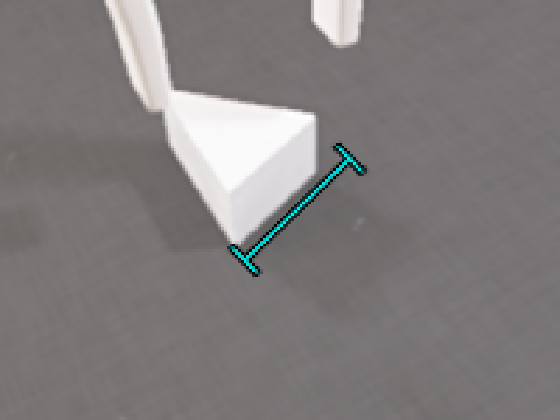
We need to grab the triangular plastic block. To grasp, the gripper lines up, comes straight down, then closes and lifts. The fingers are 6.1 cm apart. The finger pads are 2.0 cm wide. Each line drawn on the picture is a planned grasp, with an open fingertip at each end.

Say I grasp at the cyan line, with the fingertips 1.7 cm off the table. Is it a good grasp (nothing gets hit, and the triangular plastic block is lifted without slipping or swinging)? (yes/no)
no
